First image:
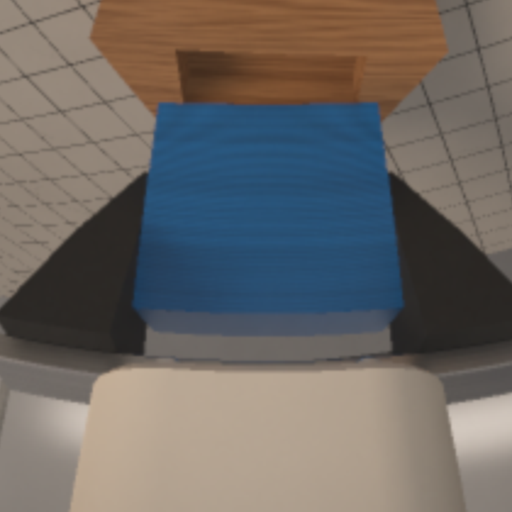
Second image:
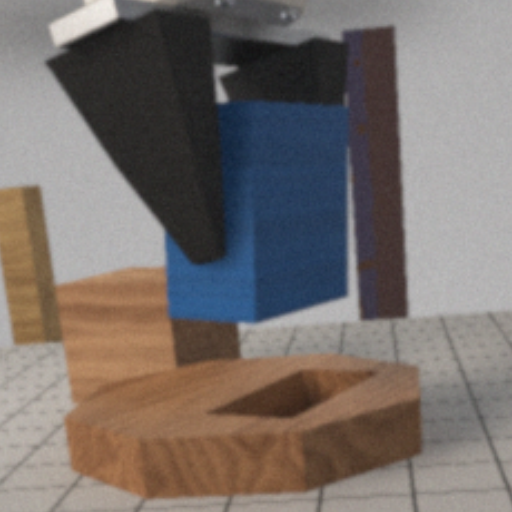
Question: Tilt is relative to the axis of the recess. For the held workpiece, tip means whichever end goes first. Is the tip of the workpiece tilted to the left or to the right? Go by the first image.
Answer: The tip is tilted to the left.
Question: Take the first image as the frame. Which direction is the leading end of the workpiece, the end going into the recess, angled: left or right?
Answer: left
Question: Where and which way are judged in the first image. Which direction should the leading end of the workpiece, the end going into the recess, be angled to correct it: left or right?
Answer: right
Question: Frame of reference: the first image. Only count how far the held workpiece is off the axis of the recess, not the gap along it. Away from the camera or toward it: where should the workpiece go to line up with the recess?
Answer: Away from it
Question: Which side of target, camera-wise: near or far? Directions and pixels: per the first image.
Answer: Near.
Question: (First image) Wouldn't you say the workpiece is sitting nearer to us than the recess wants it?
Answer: Yes
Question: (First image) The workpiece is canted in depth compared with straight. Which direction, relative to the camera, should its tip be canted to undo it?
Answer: Away from the camera
